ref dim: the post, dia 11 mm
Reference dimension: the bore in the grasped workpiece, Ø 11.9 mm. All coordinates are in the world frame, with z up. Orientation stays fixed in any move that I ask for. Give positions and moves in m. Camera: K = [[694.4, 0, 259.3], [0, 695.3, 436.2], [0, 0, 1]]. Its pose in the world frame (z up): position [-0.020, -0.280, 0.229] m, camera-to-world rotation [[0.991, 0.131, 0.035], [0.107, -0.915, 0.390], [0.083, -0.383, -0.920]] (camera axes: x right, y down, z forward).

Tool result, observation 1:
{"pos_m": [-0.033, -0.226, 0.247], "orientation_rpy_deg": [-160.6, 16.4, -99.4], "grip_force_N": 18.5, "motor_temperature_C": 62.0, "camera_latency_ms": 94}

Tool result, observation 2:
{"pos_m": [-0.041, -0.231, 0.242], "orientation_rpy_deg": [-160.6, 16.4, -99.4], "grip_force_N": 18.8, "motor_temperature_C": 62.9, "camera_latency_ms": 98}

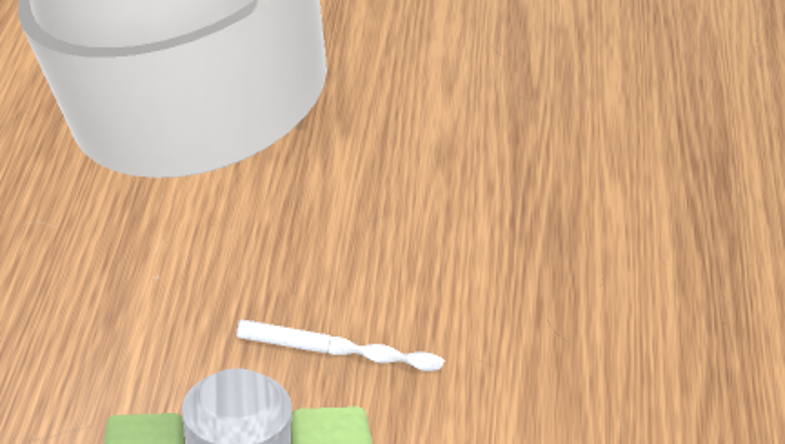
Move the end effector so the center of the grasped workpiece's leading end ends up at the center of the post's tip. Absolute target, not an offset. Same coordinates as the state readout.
[-0.036, -0.242, 0.217]
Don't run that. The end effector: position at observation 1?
[-0.033, -0.226, 0.247]
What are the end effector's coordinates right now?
[-0.041, -0.231, 0.242]
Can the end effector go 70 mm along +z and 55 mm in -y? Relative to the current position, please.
[0.000, -0.055, 0.070]
